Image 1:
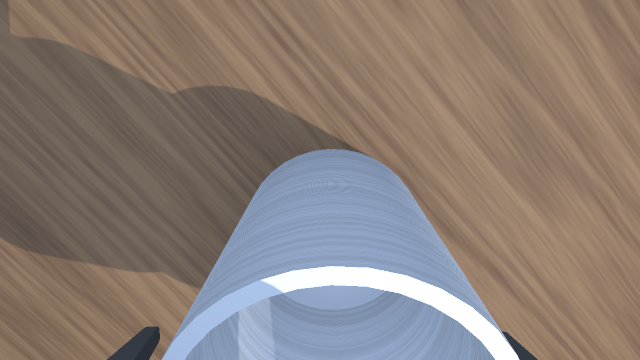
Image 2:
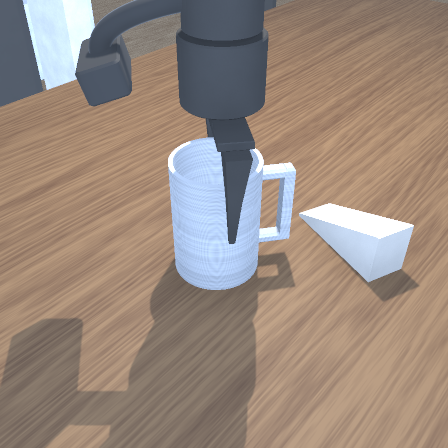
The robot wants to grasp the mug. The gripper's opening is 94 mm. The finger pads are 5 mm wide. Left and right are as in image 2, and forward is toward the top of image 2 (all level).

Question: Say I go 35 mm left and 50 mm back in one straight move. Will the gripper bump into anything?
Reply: Yes.
